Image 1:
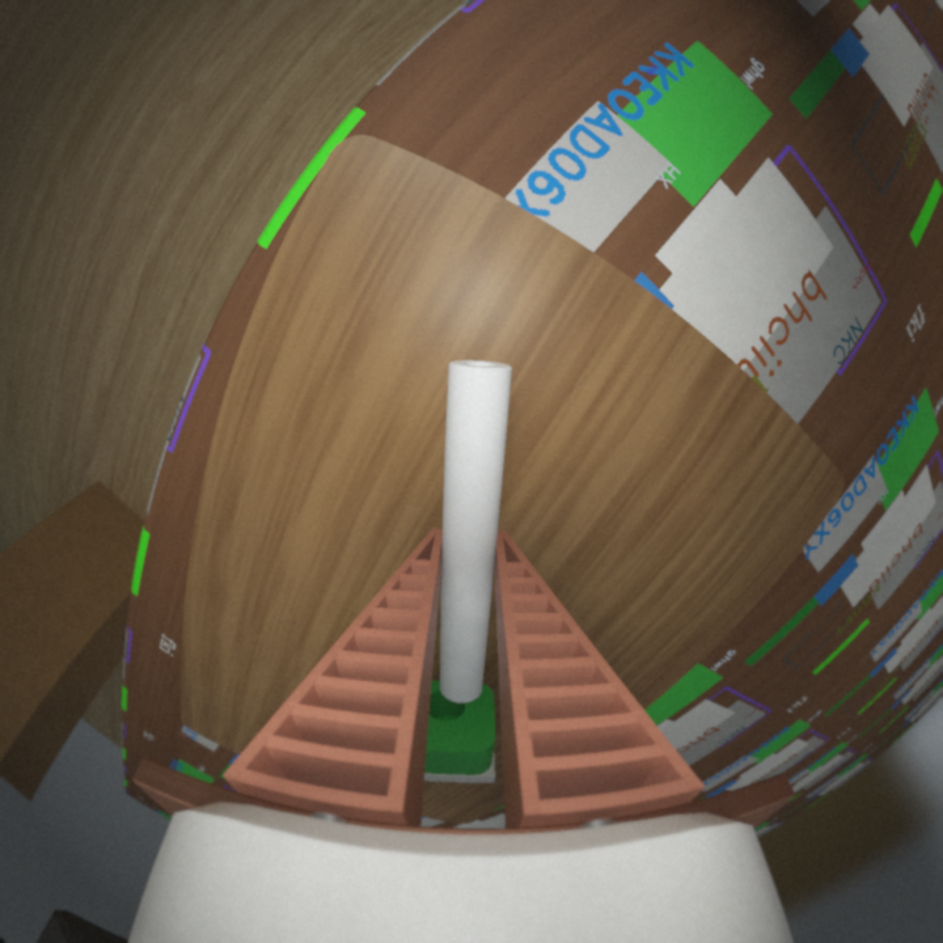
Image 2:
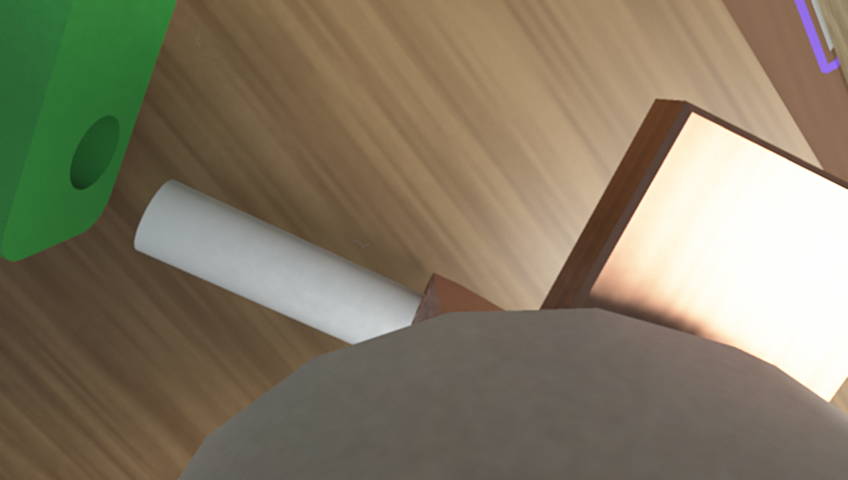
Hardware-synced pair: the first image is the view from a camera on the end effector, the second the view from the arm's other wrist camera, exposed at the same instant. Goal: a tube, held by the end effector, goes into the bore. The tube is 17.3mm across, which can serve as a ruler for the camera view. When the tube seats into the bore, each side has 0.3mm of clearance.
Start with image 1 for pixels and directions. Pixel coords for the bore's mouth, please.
(445, 705)
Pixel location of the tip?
(461, 686)
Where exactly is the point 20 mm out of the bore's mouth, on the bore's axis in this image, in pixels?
(444, 678)
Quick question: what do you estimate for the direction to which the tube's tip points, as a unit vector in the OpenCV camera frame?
[-0.07, 0.94, 0.34]
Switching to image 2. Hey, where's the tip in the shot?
(155, 214)
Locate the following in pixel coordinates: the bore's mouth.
(96, 152)
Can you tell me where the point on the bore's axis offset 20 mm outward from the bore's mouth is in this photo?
(182, 191)
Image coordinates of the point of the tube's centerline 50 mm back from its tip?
(361, 307)
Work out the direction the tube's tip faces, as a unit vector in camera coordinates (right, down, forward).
[-0.89, -0.42, -0.15]
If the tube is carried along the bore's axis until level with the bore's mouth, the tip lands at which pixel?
(82, 182)
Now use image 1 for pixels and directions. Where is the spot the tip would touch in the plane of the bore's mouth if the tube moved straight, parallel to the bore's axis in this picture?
(460, 708)
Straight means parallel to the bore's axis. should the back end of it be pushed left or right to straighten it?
left
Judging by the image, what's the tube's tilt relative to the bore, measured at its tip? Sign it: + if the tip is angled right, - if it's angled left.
-1.7°
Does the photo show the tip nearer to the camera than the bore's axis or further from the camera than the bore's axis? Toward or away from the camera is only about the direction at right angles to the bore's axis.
Nearer
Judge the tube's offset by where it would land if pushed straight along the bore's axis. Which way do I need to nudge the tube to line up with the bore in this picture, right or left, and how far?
Left, 6.8 mm
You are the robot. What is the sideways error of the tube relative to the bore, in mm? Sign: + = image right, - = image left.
+6.8 mm
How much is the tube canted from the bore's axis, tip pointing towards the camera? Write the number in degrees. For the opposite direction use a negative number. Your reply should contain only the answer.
2.3
